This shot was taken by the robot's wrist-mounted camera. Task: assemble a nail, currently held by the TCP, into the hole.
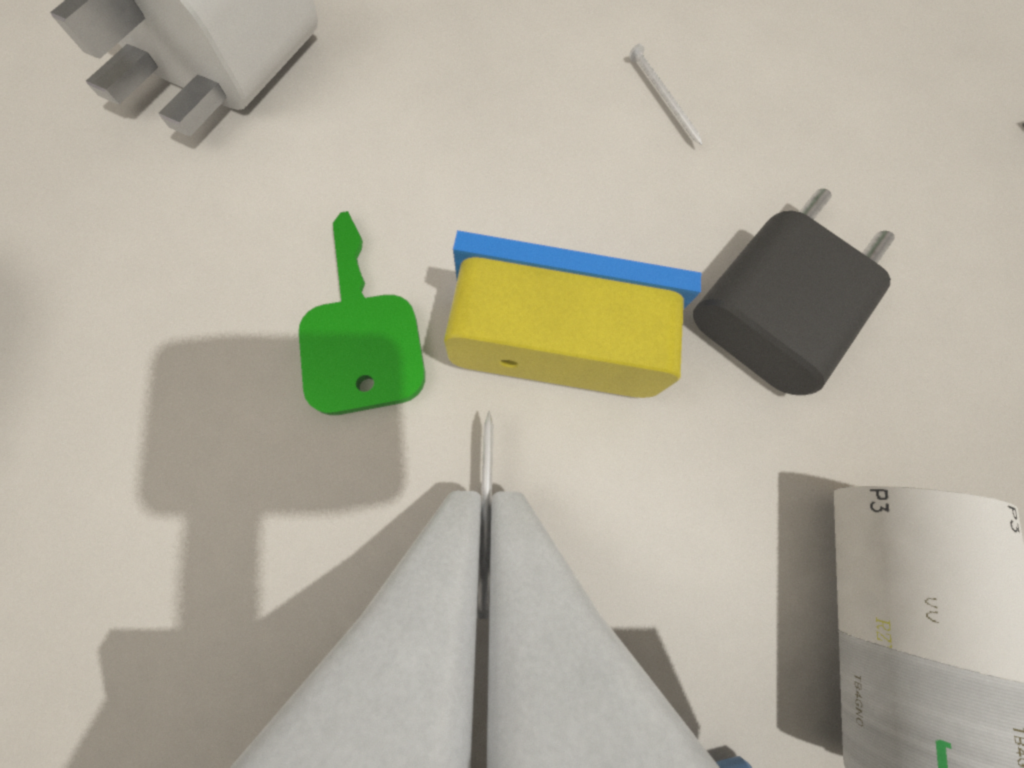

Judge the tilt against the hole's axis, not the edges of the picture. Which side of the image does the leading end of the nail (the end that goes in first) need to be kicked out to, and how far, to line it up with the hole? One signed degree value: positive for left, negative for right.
-8°
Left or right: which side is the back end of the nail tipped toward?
Right
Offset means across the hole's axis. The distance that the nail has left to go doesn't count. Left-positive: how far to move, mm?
-2.5 mm
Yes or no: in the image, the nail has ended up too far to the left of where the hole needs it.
Yes
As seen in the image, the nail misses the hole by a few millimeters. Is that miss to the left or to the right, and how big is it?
To the left, 2.5 mm
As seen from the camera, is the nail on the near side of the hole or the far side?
far
